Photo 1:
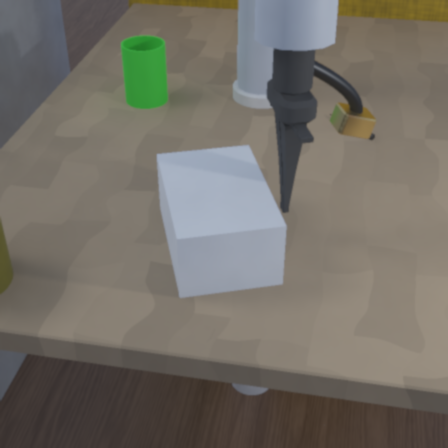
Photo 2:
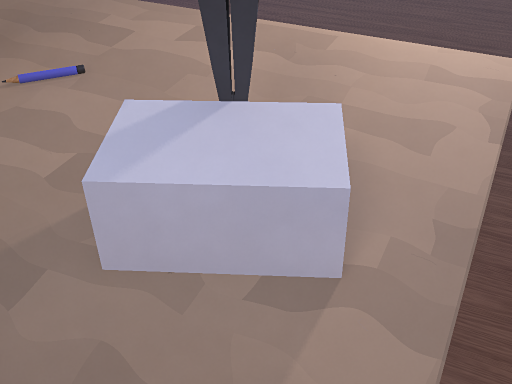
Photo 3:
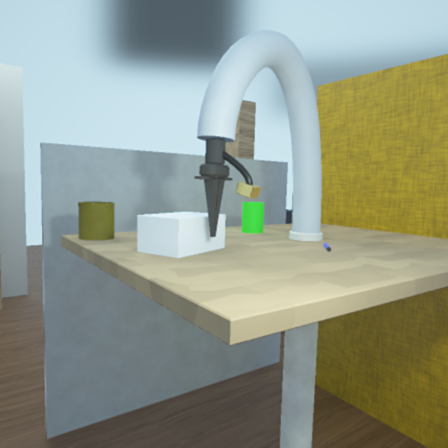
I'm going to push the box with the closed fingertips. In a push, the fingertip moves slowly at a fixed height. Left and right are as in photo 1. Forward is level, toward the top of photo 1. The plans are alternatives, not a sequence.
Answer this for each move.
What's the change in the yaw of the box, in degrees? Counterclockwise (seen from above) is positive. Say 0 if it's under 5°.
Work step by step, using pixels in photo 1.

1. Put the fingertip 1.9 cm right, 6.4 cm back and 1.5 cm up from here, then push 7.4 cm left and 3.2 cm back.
Center of mass: [216, 216]
Path: [308, 233] to [235, 253]
Looking along the push, its line passes 8.2 cm left of the center of mass.
Pushing on the left turns it clockwise.
Answer: -24

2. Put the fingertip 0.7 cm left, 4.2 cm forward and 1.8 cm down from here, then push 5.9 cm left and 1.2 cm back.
Center of mass: [216, 216]
Path: [275, 201] to [224, 207]
Looking along the push, its line passes 4.4 cm right of the center of mass.
Pushing on the right turns it counterclockwise.
Answer: 16

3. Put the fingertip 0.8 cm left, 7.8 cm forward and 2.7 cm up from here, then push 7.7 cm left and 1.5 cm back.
Center of mass: [216, 216]
Path: [274, 153] to [208, 160]
Looking along the push, its line passes 7.9 cm right of the center of mass.
Pushing on the right turns it counterclockwise.
Answer: 21

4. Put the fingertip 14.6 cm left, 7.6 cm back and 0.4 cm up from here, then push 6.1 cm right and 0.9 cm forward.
Center of mass: [216, 216]
Path: [146, 249] to [206, 243]
Looking along the push, its line passes 4.9 cm right of the center of mass.
Pushing on the right turns it counterclockwise.
Answer: 16

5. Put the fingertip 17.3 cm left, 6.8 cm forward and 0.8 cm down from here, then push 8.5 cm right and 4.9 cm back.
Center of mass: [216, 216]
Path: [135, 183] to [205, 206]
Looking along the push, its line passes 2.4 cm left of the center of mass.
Pushing on the left turns it clockwise.
Answer: -21

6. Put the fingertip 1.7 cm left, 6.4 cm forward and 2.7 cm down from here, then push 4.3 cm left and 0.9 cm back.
Center of mass: [216, 216]
Path: [265, 197] to [230, 201]
Looking along the push, its line passes 6.7 cm right of the center of mass.
Pushing on the right turns it counterclockwise.
Answer: 13
